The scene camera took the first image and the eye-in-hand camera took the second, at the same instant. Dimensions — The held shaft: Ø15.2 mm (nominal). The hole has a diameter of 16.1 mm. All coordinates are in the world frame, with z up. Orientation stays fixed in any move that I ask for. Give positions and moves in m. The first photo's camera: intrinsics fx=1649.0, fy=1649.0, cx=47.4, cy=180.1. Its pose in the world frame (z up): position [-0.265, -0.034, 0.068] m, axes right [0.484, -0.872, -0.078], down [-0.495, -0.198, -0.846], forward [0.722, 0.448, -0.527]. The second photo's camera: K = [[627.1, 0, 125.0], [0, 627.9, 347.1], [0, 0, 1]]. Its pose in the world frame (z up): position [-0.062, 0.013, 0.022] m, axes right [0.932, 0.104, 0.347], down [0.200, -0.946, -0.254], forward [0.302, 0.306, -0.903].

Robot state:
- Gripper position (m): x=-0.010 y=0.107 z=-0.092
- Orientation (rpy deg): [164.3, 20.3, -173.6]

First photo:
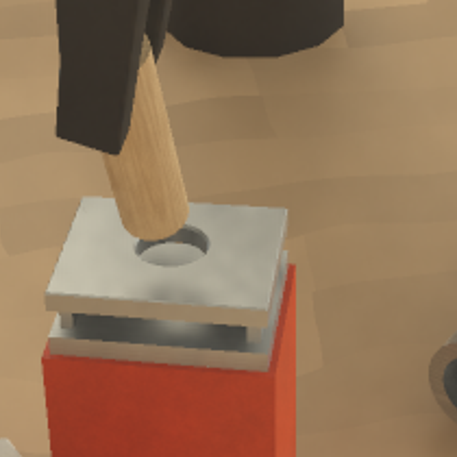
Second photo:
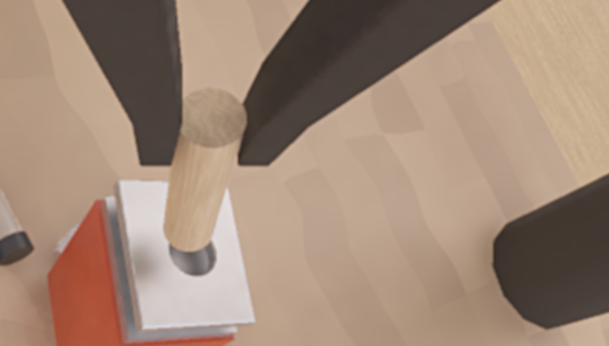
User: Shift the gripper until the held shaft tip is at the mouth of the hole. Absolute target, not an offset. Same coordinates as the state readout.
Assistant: x=-0.002 y=0.108 z=-0.106

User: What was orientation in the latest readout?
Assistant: [164.3, 20.3, -173.6]
